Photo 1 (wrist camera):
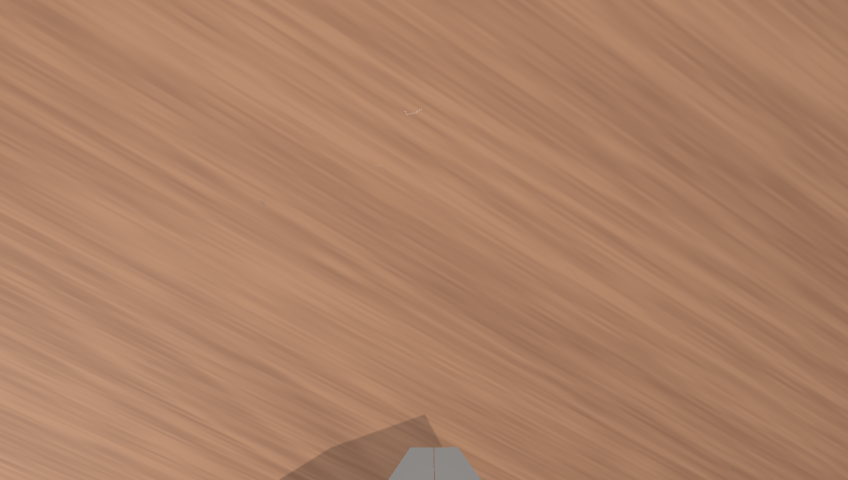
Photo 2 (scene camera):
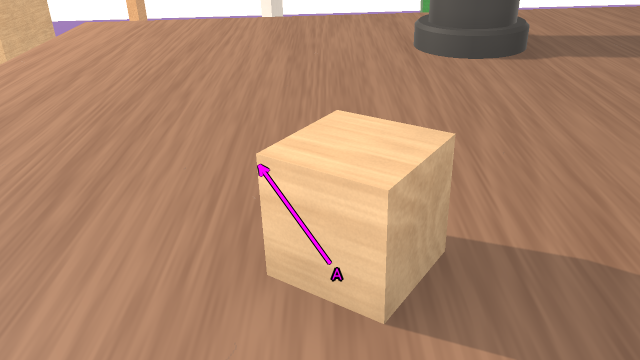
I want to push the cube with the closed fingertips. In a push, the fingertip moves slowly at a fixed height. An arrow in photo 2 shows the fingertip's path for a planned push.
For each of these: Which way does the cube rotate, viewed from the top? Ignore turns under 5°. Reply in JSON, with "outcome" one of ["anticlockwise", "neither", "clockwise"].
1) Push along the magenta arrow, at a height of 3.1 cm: {"outcome": "clockwise"}
